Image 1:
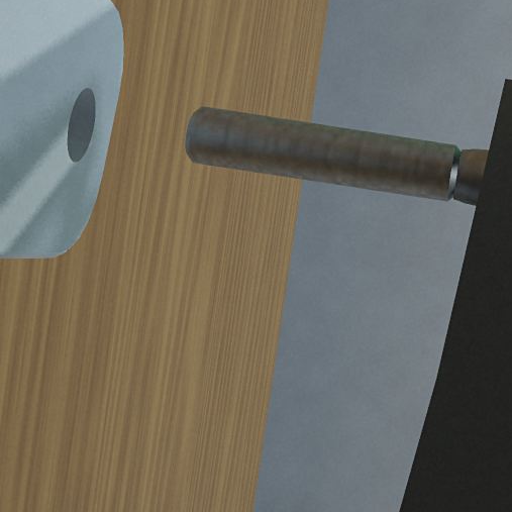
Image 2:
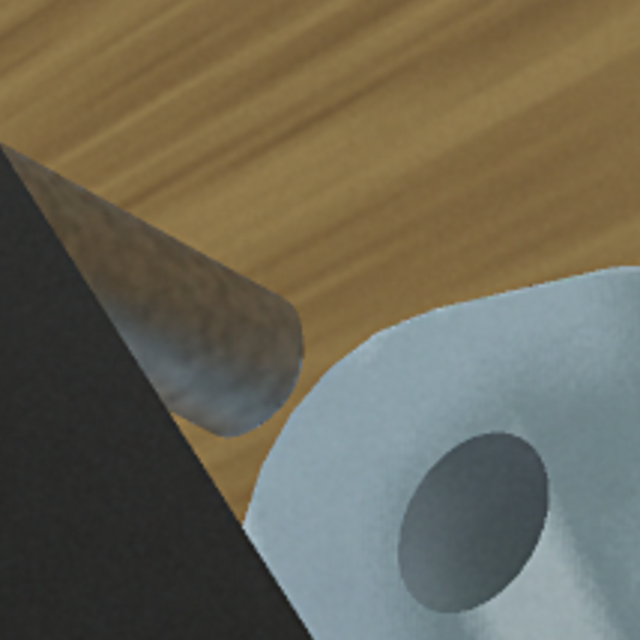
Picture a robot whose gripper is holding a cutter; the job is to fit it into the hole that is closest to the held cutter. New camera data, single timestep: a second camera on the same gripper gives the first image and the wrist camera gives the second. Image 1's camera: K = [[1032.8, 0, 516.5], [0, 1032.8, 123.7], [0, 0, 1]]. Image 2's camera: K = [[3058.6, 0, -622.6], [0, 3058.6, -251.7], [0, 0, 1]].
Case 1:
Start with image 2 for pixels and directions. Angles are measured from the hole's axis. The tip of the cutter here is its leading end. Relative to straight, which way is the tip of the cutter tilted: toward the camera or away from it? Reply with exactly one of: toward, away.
away
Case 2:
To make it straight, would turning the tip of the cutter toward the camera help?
Yes
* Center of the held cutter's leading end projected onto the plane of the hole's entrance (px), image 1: x=87, y=117
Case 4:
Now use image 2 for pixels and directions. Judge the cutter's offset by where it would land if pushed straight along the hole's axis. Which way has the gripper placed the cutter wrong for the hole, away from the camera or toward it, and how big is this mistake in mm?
Away from the camera, 1.4 mm.
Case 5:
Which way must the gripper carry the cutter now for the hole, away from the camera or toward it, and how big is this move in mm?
Toward the camera, 1.4 mm.
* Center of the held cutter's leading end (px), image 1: x=193, y=133
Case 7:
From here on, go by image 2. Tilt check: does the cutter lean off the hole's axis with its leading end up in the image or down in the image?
Up
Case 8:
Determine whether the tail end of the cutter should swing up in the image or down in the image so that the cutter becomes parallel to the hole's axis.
Up
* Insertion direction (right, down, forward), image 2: [0.82, 0.51, 0.26]
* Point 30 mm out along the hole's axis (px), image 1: x=396, y=173
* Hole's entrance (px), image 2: x=471, y=521
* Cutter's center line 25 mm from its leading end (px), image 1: x=448, y=172
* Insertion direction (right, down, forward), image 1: [-0.98, -0.16, -0.08]
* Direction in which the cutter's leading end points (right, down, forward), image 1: [-0.99, -0.15, -0.02]
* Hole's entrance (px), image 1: x=81, y=125
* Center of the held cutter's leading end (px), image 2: x=258, y=371
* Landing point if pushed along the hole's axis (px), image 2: x=458, y=494
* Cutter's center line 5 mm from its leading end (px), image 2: x=153, y=315
